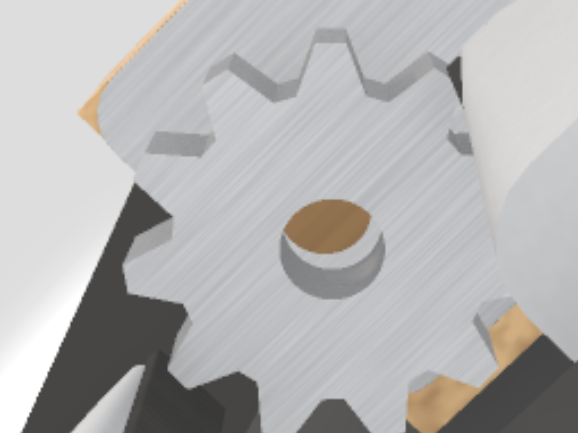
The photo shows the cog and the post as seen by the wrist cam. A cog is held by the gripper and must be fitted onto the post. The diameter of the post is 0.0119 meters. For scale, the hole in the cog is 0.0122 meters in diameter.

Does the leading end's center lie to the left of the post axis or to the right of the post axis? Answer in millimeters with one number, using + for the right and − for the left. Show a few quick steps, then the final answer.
Leading end at [332, 222], post at [324, 209]
Gap along the axis ≈ 4.9 mm
Pushed straight on, it lands at [332, 209]
Its miss has a component of 7.4 px to the right
Scale that way ≈ 7.93 px/mm
Offset = 7.4 / 7.93 = 0.9 mm
Final answer: +0.9

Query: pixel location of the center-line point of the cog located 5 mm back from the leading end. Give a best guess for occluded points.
[332, 235]

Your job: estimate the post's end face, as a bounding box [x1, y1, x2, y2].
[278, 164, 371, 253]

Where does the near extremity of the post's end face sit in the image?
[325, 164]

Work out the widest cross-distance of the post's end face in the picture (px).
94

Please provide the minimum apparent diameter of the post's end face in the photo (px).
89

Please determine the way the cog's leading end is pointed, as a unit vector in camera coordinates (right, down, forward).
[0.00, -0.17, 0.98]

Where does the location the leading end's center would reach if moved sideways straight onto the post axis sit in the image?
[324, 222]

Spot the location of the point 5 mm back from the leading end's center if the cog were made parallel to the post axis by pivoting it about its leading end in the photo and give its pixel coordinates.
[332, 235]
